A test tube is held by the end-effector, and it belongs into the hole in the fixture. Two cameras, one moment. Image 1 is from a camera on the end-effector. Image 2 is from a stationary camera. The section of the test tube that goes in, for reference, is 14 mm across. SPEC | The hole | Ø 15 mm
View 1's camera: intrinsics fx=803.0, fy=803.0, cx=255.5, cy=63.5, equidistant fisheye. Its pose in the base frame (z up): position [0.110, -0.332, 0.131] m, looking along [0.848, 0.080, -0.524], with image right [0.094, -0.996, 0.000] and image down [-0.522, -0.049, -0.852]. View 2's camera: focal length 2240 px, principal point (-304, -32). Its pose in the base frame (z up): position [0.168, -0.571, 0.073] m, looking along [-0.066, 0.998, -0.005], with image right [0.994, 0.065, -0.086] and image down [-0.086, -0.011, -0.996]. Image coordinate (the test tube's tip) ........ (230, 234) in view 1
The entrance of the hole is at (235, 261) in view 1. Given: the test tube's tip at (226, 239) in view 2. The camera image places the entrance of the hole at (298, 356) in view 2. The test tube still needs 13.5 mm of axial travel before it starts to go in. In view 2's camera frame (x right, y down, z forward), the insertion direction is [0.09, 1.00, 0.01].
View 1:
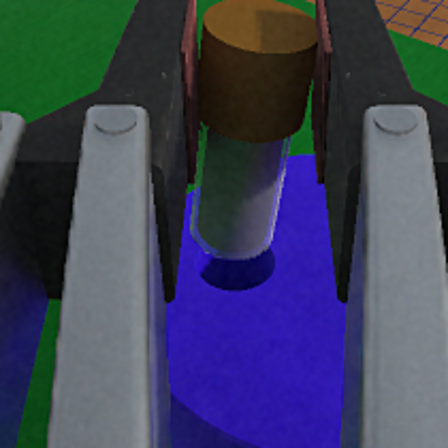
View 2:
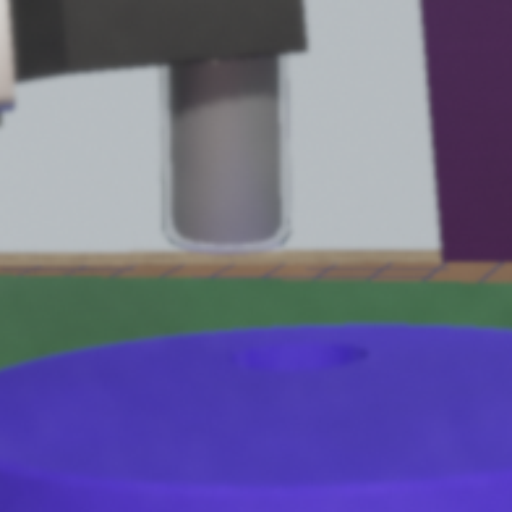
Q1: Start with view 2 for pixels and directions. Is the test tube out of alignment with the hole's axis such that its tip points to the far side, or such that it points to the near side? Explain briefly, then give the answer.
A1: If it were straight, the test tube would be seen about 82° from end-on
It's seen about 75° from end-on
Its top leans 82 - 75 = 7° to the near side, so its tip points to the far side
Answer: Far side

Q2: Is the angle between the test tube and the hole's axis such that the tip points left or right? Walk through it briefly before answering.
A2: Tip at (226, 239)
20 mm back along its center line: (223, 62)
If it were straight, that would be at (211, 60)
The difference has a component of 11.5 px right
At about 9.25 px/mm, that's 11.5 / 9.25 = 1.2 mm
Its top leans asin(1.2 / 20) = 3° that way, so its tip points left
Answer: Left
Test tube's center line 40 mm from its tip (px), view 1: (261, 25)
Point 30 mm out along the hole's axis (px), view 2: (275, 86)
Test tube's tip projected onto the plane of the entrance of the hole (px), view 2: (237, 361)
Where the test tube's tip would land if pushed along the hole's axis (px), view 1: (232, 288)
